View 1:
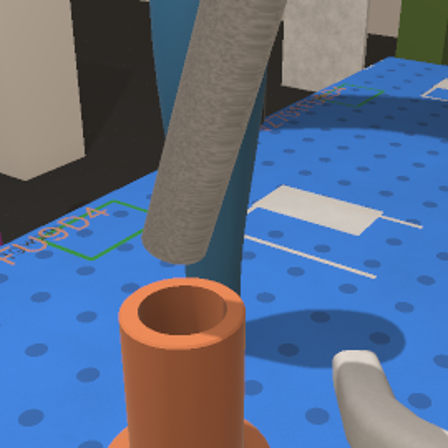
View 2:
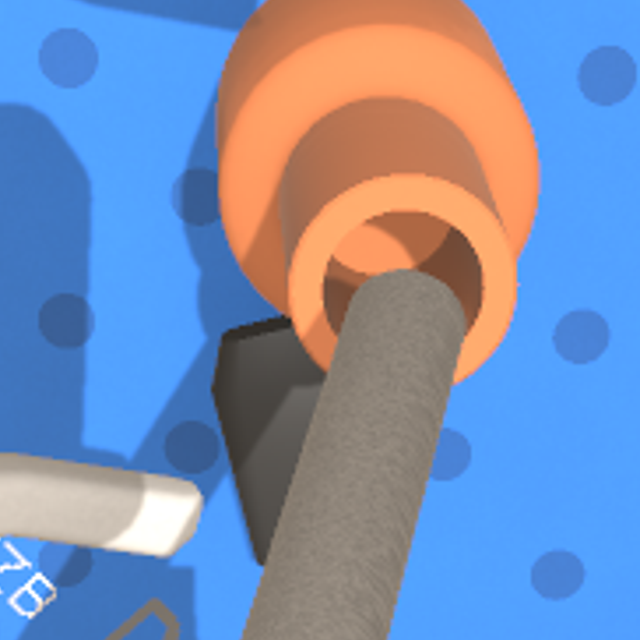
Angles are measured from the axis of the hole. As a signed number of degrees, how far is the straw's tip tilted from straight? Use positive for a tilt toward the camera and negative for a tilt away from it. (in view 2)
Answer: +9.6°

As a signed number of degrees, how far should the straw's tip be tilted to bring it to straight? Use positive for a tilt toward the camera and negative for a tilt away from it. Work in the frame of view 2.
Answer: -9.6°

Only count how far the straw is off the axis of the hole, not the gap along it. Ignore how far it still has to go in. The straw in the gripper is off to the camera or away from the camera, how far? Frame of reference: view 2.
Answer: To the camera, 1 mm.

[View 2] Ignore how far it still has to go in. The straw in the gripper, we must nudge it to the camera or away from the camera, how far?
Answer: Away from the camera, 1 mm.

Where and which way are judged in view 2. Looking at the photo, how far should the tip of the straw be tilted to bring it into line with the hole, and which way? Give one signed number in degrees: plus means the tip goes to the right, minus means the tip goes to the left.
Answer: -14.8°

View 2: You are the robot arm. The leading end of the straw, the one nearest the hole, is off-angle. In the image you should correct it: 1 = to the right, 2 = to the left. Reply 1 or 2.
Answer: 2

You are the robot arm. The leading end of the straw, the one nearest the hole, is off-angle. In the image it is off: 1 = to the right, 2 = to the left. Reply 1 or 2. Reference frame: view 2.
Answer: 1
